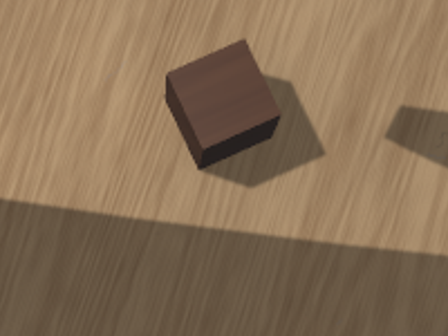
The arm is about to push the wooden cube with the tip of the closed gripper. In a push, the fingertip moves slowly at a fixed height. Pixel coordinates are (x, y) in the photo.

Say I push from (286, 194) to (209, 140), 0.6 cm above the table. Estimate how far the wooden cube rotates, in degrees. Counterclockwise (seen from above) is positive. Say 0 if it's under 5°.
-28
